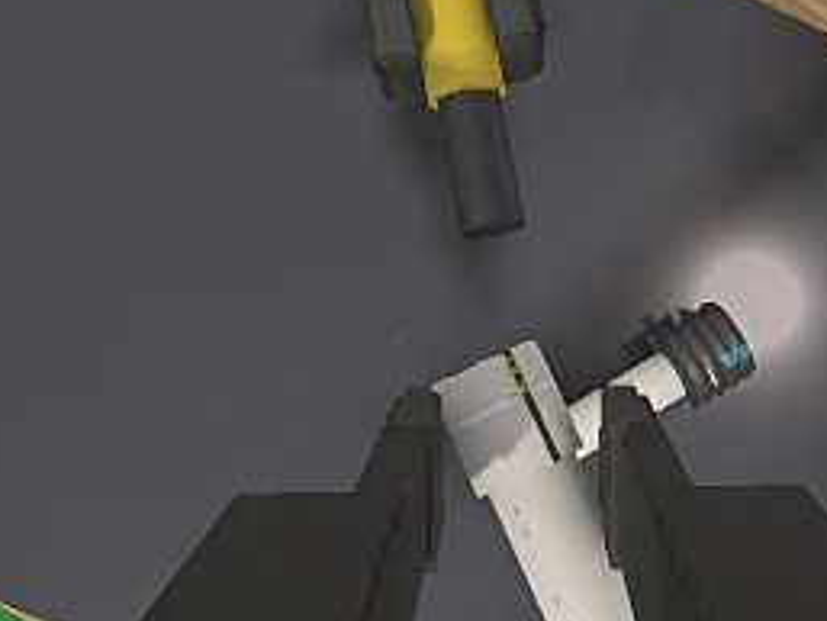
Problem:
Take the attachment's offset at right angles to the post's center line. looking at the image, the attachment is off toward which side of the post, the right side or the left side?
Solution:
the left side
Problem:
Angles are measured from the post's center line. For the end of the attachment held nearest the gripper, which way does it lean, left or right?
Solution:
right
